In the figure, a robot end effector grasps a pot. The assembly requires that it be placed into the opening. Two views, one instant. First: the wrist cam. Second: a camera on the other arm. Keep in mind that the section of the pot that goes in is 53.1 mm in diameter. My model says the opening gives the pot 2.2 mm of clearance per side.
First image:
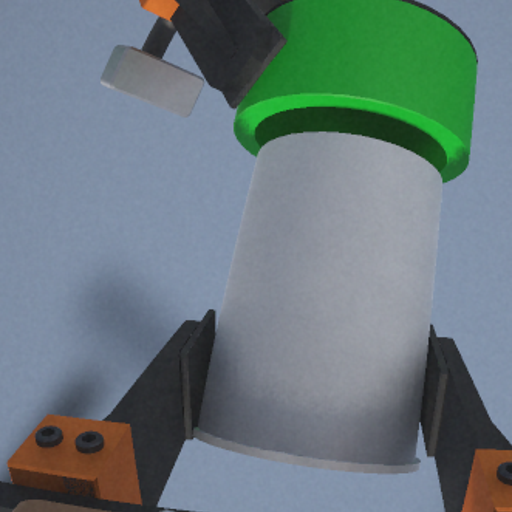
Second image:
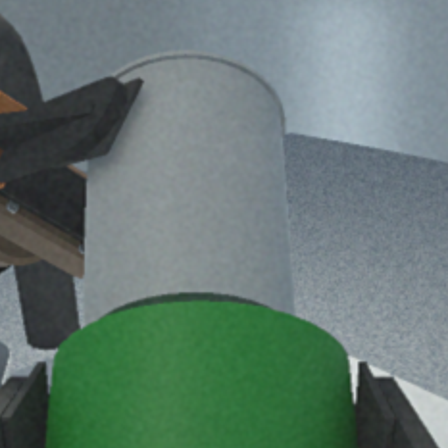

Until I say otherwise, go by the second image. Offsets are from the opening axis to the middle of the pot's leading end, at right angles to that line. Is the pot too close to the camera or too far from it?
Too far
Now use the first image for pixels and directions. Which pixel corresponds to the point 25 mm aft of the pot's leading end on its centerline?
[335, 257]
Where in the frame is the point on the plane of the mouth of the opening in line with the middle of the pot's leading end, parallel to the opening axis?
[354, 145]
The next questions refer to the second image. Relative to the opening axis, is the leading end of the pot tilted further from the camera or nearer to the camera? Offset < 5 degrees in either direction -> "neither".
neither
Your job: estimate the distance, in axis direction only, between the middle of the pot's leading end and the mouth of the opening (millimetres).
9.1
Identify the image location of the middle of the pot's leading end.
[190, 349]
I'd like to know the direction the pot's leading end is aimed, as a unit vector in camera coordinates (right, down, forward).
[0.05, 0.90, -0.43]
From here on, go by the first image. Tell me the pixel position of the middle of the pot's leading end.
[349, 173]
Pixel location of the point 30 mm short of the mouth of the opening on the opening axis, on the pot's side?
[334, 247]
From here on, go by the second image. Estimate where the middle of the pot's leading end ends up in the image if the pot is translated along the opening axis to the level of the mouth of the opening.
[190, 383]
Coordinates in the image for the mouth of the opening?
[201, 376]
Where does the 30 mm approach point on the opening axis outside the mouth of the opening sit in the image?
[201, 269]
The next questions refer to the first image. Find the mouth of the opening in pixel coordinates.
[350, 150]
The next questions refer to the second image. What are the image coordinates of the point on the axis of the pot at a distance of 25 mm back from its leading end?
[188, 266]
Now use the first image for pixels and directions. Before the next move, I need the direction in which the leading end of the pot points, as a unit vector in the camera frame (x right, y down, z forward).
[0.15, -0.98, 0.09]
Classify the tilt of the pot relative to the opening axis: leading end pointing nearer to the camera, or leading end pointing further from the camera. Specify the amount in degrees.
2.1 degrees further
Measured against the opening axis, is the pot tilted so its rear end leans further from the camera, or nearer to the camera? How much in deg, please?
2.1 degrees nearer
